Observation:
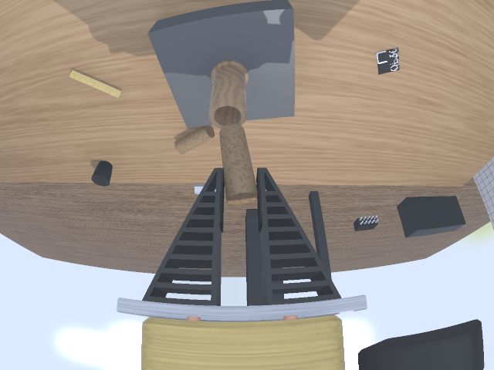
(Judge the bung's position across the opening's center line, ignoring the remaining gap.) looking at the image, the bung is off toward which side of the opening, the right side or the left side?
the right side
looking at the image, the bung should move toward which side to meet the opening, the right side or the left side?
the left side
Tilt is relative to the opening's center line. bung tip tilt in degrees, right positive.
-9
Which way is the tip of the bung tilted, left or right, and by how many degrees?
Left, 9 degrees
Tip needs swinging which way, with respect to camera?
Away from the camera.
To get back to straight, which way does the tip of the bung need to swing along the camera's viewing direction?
Away from the camera
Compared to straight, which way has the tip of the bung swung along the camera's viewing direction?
Toward the camera
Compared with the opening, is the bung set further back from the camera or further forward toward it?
Further back
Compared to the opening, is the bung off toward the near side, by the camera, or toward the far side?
Toward the far side, 6 mm.
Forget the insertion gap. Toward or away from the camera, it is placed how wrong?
Too far away from the camera
